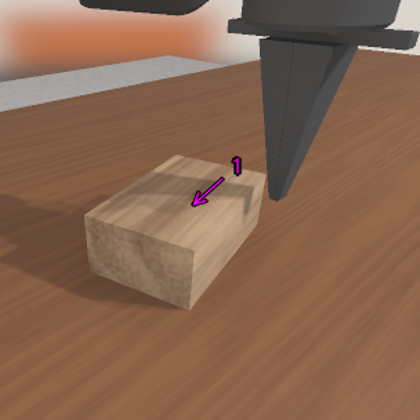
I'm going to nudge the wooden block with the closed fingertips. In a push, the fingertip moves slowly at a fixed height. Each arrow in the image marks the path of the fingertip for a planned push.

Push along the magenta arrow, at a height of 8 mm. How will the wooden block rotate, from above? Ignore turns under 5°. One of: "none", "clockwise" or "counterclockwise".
none
